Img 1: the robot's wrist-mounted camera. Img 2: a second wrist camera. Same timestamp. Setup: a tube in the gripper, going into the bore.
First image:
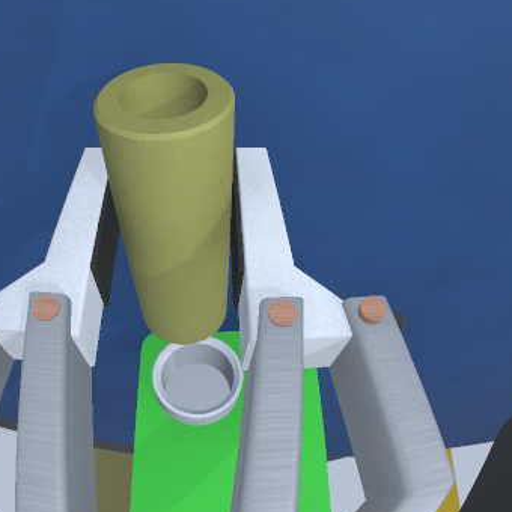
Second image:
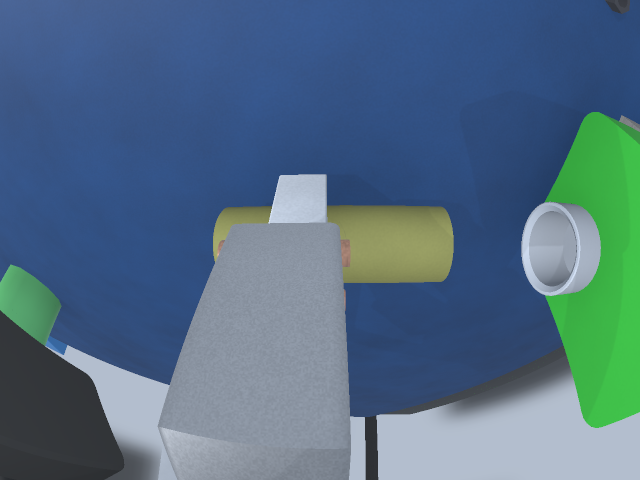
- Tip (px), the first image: (184, 306)
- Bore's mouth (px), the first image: (197, 374)
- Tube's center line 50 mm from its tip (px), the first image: (171, 183)
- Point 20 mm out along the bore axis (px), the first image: (197, 354)
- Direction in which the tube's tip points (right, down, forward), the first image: [0.03, 0.71, 0.71]
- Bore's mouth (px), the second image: (547, 248)
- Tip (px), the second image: (439, 244)
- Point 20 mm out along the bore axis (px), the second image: (506, 249)
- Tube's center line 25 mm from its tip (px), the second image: (366, 244)
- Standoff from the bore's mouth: 43 mm
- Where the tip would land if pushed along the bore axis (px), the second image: (535, 243)
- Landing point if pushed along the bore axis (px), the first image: (187, 359)
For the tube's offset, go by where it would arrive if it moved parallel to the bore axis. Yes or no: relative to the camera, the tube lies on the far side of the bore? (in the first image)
Yes
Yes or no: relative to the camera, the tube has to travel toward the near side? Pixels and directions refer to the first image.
Yes
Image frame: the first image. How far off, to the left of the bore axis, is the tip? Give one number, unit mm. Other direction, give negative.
4
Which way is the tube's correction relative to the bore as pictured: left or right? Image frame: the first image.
Right
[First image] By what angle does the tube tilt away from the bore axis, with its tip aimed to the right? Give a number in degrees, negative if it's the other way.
2
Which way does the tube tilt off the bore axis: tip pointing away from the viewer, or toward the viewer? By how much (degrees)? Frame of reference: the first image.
Toward, 2 deg
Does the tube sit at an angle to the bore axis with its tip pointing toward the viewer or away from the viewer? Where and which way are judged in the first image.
Toward
